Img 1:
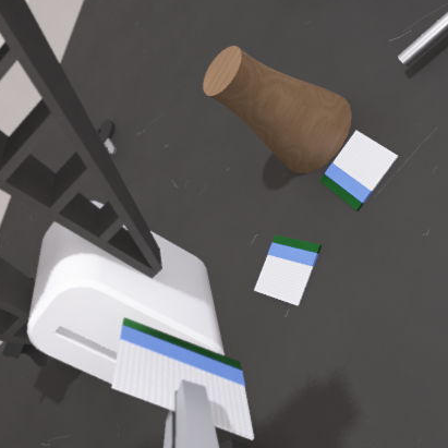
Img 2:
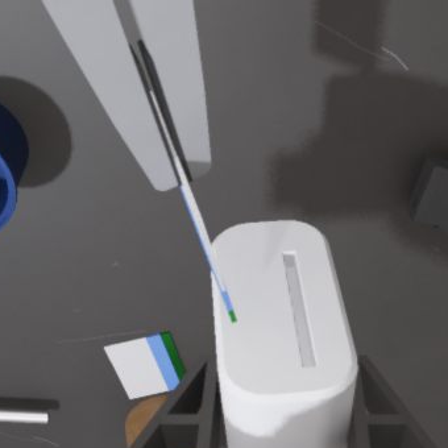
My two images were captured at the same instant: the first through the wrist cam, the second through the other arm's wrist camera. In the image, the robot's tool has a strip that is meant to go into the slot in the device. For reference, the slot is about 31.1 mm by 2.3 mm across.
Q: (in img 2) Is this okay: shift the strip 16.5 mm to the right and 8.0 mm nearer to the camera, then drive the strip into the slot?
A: Not yet. Swing the strip's rear end 7° to the right and 12° further from the camera, pivoting on its leading end. Twist it 12° clockwise, as seen from its rear end. Then make that move, and slide it straight in.
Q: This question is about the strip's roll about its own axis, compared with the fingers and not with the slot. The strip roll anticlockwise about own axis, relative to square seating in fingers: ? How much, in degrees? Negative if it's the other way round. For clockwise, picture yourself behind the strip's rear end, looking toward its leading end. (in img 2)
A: -4
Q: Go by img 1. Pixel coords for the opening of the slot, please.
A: [112, 356]
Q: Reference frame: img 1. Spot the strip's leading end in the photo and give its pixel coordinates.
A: [182, 341]
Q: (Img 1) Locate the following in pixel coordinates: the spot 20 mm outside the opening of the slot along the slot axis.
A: [112, 421]
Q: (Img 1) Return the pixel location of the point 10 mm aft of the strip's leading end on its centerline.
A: [182, 364]
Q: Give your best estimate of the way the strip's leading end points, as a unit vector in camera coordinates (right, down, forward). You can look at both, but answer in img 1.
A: [0.00, -0.27, 0.96]
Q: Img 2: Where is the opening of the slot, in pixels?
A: [298, 304]
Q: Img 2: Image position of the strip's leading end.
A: [211, 262]
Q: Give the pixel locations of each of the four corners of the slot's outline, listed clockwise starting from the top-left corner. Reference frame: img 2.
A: [283, 252], [294, 251], [316, 365], [303, 366]
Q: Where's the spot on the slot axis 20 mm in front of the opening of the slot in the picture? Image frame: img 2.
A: [301, 218]
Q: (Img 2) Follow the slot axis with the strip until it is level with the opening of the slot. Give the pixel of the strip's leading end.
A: [213, 279]
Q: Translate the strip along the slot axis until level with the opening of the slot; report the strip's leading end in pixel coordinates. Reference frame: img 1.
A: [180, 328]
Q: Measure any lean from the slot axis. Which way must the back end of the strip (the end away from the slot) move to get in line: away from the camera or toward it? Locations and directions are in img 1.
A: Away from the camera
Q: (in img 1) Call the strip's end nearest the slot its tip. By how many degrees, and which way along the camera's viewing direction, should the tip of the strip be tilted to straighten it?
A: 13° toward the camera
